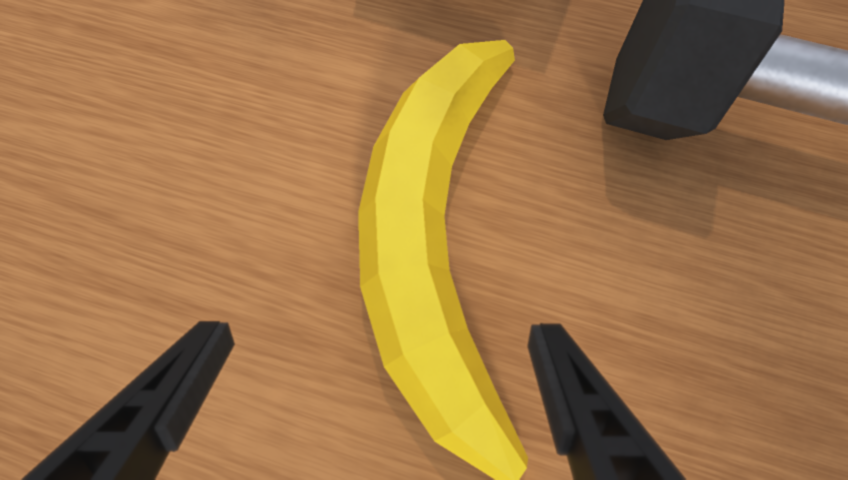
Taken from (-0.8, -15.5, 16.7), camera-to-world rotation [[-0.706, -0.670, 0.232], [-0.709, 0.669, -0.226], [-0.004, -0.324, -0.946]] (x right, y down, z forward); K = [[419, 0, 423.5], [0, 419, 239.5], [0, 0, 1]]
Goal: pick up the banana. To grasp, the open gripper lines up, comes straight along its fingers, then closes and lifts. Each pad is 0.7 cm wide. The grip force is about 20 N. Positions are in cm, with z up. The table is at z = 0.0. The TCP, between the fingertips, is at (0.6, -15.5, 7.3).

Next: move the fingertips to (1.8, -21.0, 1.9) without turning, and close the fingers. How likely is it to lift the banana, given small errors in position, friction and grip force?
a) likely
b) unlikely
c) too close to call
b

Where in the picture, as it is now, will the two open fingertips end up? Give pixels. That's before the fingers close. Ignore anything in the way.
(394, 222) and (567, 223)

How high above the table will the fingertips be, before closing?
1.9 cm
